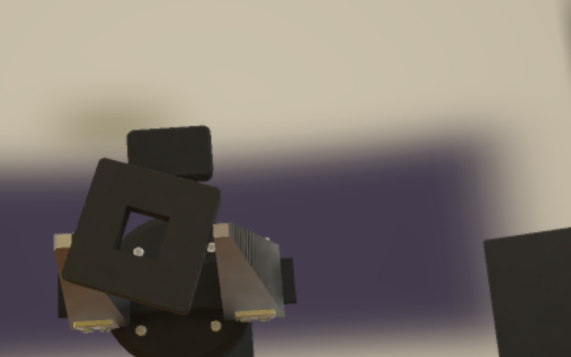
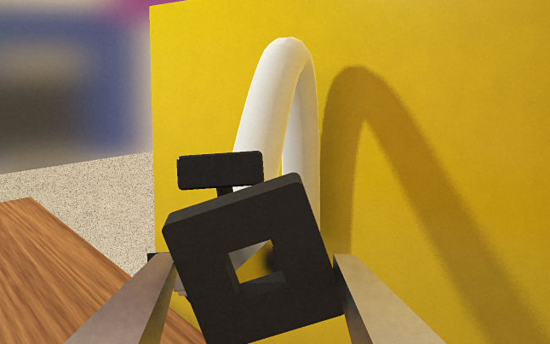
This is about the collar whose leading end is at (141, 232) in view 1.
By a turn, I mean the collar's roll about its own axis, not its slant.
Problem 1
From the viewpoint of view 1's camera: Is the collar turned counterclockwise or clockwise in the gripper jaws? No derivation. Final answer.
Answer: Clockwise

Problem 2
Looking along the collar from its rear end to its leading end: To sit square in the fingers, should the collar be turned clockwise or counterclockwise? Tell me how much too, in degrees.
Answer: 19° clockwise
